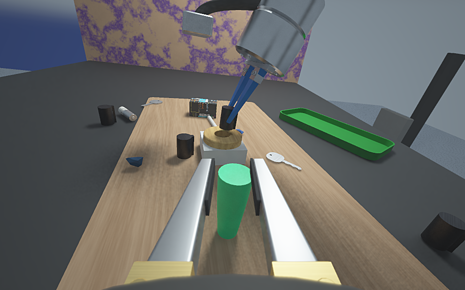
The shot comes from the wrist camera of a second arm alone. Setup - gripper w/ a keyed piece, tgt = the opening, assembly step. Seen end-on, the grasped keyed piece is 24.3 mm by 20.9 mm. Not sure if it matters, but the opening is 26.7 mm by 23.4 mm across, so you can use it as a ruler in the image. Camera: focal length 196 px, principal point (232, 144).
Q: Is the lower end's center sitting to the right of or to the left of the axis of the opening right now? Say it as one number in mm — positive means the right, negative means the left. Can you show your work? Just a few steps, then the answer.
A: Lower end at (226, 127), opening at (222, 133)
Gap along the axis ≈ 6.6 mm
Pushed straight in, it lands at (225, 131)
Its miss has a component of 3.1 px to the right
Scale that way ≈ 0.67 px/mm
Offset = 3.1 / 0.67 = 4.6 mm
Answer: 4.6
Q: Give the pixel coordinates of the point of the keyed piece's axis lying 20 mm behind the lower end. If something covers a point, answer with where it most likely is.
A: (227, 115)
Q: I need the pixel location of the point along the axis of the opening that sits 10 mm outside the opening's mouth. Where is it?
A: (222, 127)
